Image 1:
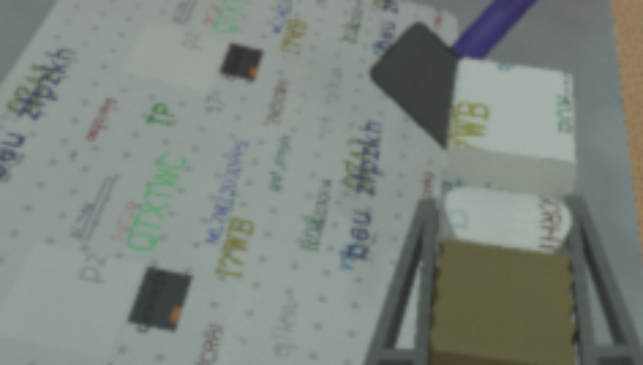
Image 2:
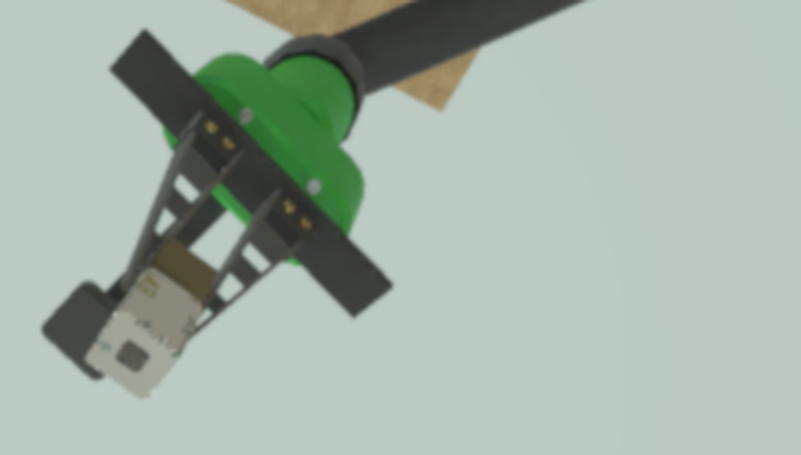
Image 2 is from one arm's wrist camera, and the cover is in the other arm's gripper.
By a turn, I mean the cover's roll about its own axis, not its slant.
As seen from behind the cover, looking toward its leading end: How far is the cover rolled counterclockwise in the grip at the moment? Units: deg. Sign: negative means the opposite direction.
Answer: -9
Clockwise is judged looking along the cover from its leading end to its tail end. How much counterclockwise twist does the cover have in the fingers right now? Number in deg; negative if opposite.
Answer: +9
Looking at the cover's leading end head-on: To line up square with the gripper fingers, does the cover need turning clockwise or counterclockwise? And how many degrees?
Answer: Clockwise, 9°
